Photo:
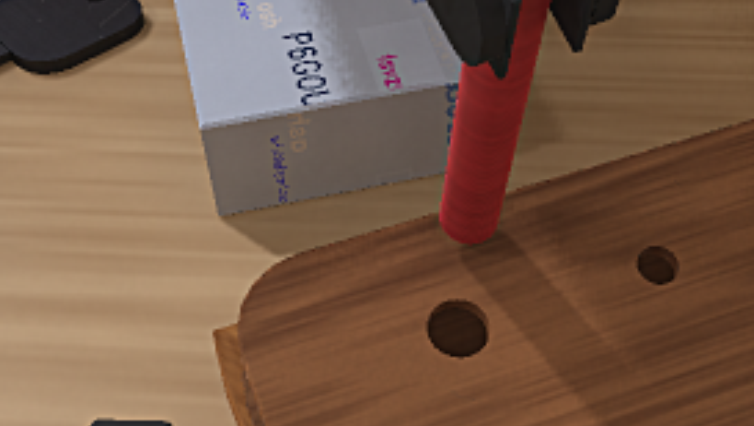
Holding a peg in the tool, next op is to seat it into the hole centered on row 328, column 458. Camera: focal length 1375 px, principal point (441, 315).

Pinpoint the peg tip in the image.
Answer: (468, 217)

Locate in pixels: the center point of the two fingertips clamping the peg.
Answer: (549, 28)

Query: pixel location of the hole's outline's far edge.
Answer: (464, 300)

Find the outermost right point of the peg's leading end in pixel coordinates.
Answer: (497, 224)

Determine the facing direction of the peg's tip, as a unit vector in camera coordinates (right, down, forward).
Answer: [-0.07, 0.38, 0.92]

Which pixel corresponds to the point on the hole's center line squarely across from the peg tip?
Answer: (460, 318)

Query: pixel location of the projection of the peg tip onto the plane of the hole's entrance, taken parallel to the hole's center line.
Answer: (466, 228)

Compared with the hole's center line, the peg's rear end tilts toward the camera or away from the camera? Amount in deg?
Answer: Toward, 2°

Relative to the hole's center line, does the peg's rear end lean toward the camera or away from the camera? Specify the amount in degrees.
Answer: Toward, 2°

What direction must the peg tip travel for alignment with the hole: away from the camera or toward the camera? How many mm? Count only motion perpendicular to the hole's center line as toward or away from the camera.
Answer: Toward, 14.6 mm
